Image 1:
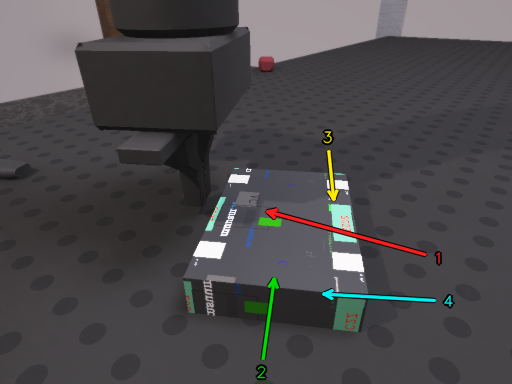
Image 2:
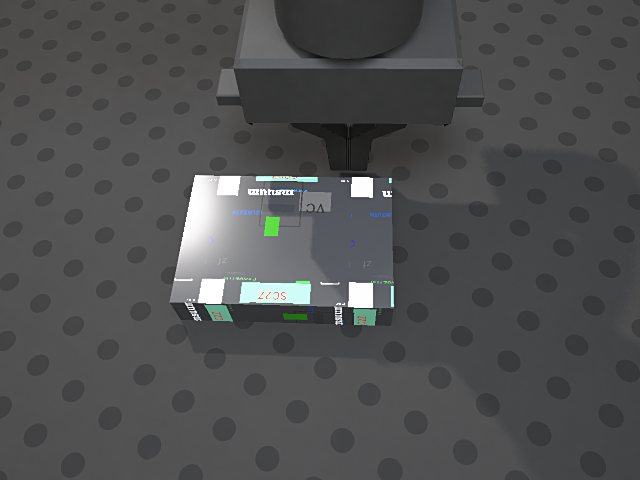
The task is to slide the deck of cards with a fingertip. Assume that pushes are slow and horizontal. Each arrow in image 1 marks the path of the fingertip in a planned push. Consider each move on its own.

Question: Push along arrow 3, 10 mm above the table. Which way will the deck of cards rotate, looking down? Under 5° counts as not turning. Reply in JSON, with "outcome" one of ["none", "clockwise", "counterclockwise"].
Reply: {"outcome": "clockwise"}

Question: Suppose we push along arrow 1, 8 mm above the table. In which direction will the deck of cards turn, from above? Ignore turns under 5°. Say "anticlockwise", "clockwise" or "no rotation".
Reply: anticlockwise

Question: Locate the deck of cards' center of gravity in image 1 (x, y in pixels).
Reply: (282, 230)

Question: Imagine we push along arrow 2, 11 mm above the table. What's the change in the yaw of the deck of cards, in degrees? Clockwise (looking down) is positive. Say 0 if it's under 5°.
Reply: 0
